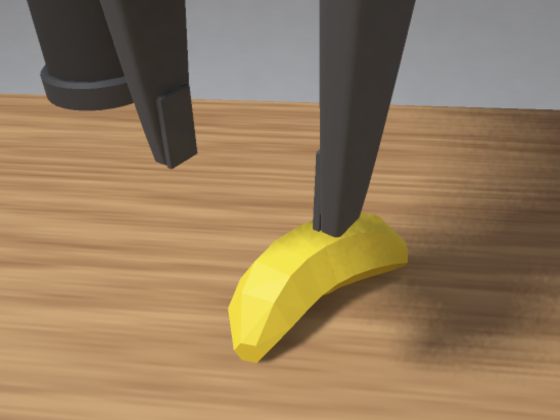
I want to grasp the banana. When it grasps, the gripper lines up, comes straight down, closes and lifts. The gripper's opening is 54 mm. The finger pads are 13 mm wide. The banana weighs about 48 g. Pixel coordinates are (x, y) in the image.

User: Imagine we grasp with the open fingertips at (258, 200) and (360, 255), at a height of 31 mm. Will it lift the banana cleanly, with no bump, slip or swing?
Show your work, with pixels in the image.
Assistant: Way in: clear.
Between the pads: nothing. They close 2 mm short of it.
Answer: No.
